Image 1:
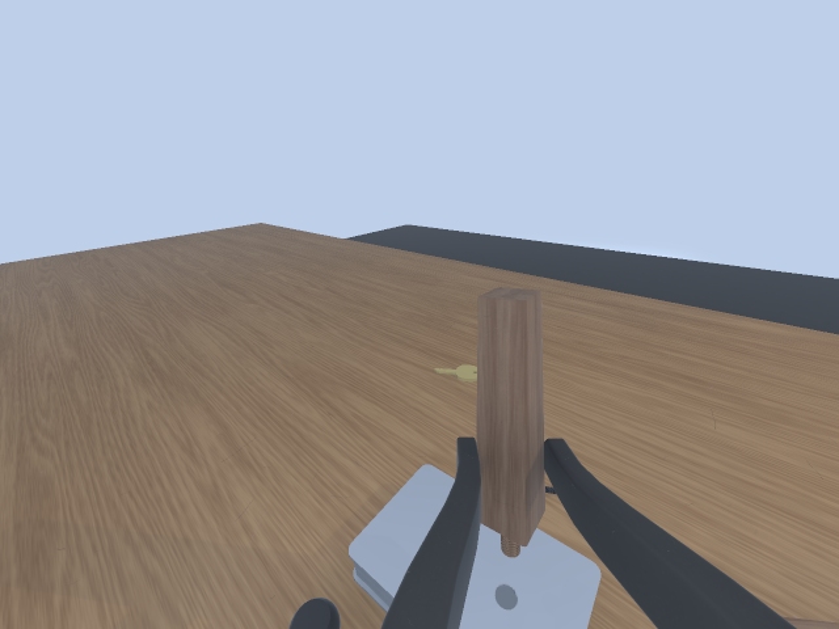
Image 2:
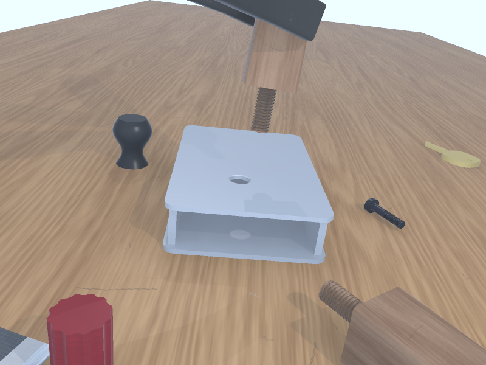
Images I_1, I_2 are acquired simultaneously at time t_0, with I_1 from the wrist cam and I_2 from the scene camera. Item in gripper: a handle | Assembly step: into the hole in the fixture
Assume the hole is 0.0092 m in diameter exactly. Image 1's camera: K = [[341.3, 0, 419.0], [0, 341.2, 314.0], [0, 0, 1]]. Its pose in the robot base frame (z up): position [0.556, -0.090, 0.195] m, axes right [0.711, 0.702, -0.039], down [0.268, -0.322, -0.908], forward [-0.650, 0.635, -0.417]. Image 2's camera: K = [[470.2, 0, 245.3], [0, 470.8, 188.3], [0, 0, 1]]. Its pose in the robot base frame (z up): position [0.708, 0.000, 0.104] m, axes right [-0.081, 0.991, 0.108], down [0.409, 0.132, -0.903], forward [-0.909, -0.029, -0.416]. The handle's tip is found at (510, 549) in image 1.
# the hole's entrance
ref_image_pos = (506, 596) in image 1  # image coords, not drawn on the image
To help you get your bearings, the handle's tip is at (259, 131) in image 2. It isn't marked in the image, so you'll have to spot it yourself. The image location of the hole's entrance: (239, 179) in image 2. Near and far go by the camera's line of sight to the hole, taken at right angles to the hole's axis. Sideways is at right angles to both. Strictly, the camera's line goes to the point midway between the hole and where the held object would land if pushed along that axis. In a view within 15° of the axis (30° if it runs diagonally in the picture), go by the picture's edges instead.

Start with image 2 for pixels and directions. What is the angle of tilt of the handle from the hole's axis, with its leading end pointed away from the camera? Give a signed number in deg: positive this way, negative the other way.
-7
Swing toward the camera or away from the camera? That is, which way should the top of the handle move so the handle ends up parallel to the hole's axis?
toward
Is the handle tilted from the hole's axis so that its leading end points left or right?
left
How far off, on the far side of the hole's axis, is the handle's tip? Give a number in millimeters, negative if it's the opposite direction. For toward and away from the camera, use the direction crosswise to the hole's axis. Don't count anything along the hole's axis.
2.9
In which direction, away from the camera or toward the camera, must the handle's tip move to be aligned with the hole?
toward
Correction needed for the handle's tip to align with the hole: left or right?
left
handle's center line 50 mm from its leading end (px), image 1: (510, 449)
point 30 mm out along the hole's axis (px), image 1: (511, 553)
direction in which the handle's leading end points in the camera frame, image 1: [0.08, 0.96, 0.28]
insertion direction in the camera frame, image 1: [0.04, 0.91, 0.42]
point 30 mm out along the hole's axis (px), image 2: (247, 112)
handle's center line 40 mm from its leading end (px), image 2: (279, 33)
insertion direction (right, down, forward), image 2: [-0.11, 0.90, 0.42]
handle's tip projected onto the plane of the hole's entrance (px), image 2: (253, 178)
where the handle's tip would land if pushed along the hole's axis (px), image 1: (507, 579)
